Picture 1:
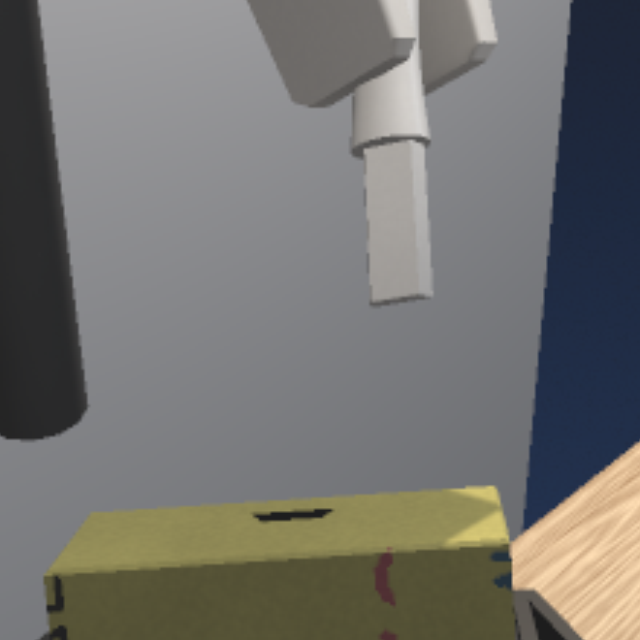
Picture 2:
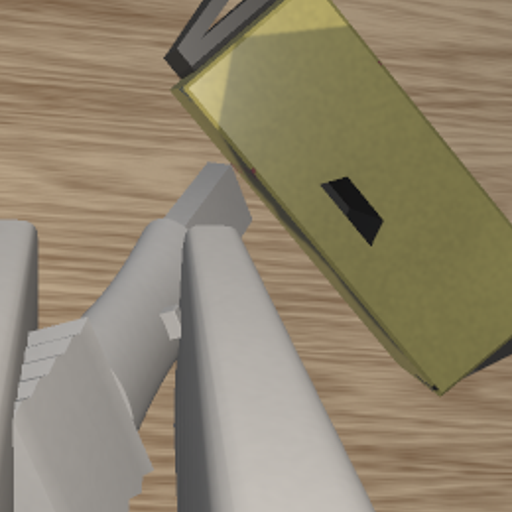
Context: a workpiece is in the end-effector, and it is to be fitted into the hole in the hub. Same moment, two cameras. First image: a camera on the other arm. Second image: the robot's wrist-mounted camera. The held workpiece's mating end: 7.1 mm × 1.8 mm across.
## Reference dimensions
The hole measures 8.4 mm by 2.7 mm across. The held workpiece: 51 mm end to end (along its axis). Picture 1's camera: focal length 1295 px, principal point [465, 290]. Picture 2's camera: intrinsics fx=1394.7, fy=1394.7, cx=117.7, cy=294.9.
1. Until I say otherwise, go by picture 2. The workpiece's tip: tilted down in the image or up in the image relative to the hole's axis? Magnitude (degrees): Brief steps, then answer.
Tip at [232, 194]
50 mm back along its center line: [20, 497]
If it were straight, that would be at [346, 254]
The difference has a component of 259.4 px down in the image
At about 18.07 px/mm, that's 259.4 / 18.07 = 14.4 mm
Its tail end leans asin(14.4 / 50) = 17° that way, so its tip points up in the image
Final answer: Up, 17°
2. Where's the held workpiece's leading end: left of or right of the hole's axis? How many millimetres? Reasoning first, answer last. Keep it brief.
Tip at [232, 194], hole at [355, 207]
Gap along the axis ≈ 19.3 mm
Pushed straight in, it lands at [210, 182]
Its miss has a component of 145.7 px left
Scale that way ≈ 9.8 px/mm
Offset = 145.7 / 9.8 = 14.9 mm
Final answer: Left, 14.9 mm
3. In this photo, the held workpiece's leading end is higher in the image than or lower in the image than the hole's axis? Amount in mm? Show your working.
Tip at [232, 194], hole at [355, 207]
Gap along the axis ≈ 19.3 mm
Pushed straight in, it lands at [210, 182]
Its miss has a component of 25.0 px up in the image
Scale that way ≈ 9.86 px/mm
Offset = 25.0 / 9.86 = 2.5 mm
Final answer: Higher, 2.5 mm
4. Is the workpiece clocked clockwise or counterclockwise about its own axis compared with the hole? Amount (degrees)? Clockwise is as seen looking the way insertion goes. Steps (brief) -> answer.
Across its tip, its midline runs from [218, 158] to [246, 229]
Matched to the hole, that would run from [207, 164] to [257, 224]
So it's rolled about 20° clockwise
Final answer: Clockwise, 20°
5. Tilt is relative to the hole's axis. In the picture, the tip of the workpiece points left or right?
right
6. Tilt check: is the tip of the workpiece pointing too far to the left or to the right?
right
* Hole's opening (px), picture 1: [292, 515]
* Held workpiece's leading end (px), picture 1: [398, 300]
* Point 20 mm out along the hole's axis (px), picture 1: [277, 315]
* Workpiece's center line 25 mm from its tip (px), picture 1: [387, 84]
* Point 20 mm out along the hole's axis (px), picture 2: [402, 223]
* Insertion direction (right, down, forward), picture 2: [-0.04, -0.13, 0.99]
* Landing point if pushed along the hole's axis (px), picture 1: [409, 479]
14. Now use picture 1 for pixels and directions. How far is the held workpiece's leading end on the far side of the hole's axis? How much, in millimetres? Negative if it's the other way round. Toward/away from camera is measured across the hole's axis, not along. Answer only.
9.0
